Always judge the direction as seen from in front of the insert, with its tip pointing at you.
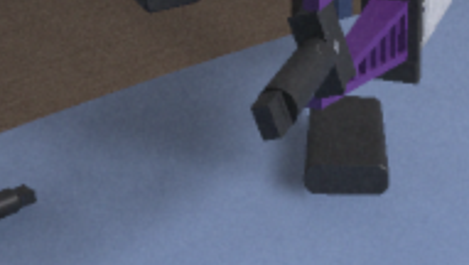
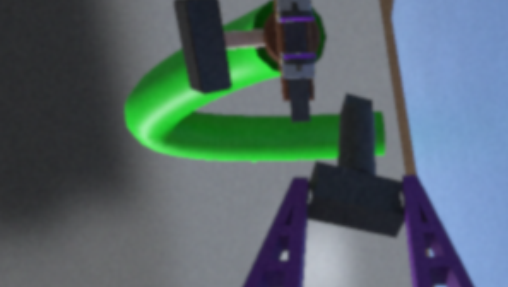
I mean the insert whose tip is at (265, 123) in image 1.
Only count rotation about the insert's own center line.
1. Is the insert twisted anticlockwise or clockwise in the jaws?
Anticlockwise
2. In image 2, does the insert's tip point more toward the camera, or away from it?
Away
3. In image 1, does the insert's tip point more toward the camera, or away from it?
Toward
